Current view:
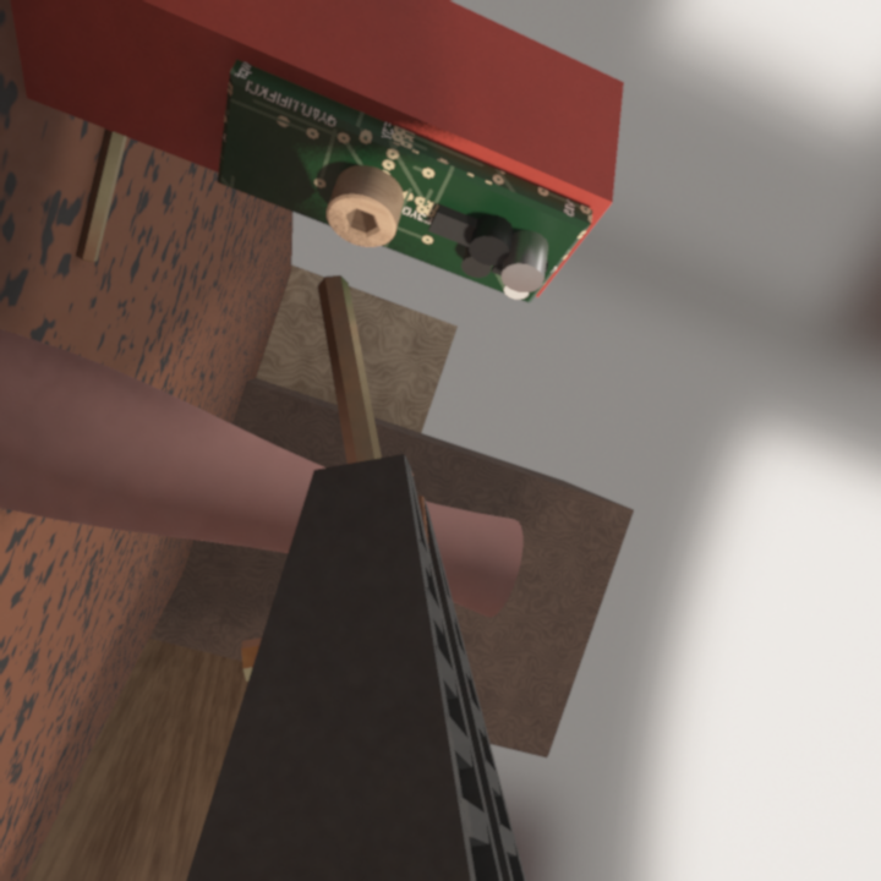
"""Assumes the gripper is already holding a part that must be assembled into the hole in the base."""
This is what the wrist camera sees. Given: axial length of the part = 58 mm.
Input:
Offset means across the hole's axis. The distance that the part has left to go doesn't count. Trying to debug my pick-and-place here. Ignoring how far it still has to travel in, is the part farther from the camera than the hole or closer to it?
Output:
Farther
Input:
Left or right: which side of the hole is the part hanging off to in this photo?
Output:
left
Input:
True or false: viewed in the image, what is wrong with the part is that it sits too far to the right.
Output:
False
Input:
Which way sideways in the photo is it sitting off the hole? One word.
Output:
left
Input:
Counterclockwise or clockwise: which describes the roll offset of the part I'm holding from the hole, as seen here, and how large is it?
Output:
Counterclockwise, 12.6°.
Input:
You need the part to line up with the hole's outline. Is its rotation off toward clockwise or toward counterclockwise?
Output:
It's off toward counterclockwise.
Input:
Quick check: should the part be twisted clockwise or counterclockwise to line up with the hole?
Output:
clockwise
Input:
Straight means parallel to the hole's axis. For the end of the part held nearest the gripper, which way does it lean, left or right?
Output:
right
